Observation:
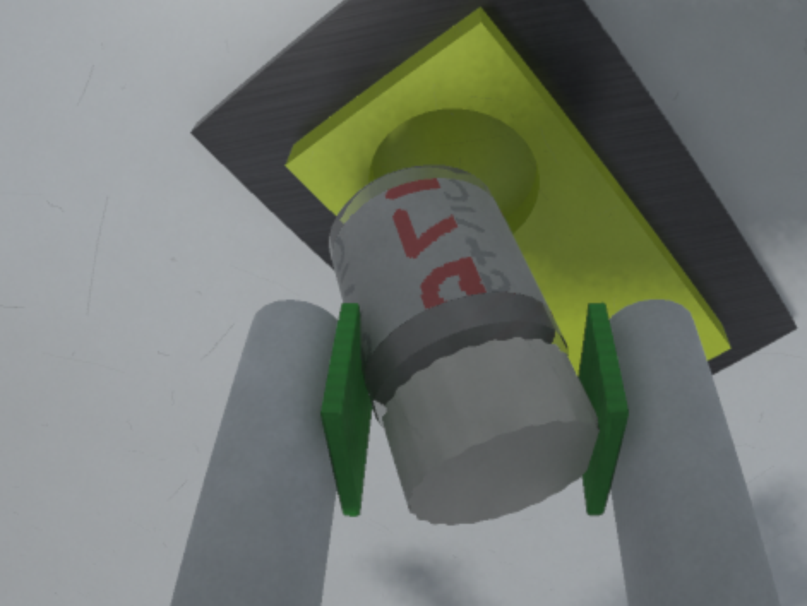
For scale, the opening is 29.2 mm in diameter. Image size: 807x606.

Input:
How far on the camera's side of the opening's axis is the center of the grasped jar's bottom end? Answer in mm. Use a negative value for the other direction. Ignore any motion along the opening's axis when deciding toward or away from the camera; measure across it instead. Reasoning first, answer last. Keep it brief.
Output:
Leading end at [410, 223], opening at [453, 185]
Gap along the axis ≈ 11.0 mm
Pushed straight in, it lands at [414, 185]
Its miss has a component of 2.9 px further from the camera
Scale that way ≈ 4.96 px/mm
Offset = 2.9 / 4.96 = 0.6 mm
Final answer: -0.6
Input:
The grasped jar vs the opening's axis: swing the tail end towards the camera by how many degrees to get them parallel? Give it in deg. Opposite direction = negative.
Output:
+9
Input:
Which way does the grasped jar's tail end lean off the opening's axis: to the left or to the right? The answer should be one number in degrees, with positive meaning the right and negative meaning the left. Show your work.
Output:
Leading end at [410, 223]
30 mm back along its center line: [469, 377]
If it were straight, that would be at [396, 361]
The difference has a component of 74.6 px to the right
At about 7.78 px/mm, that's 74.6 / 7.78 = 9.6 mm
Its tail end leans asin(9.6 / 30) = 19° that way, so its leading end points to the left
Final answer: +19
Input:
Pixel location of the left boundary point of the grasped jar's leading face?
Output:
[339, 234]
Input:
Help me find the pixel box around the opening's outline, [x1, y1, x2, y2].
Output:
[368, 108, 539, 253]
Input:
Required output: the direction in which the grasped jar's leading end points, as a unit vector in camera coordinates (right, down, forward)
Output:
[-0.31, -0.63, 0.71]
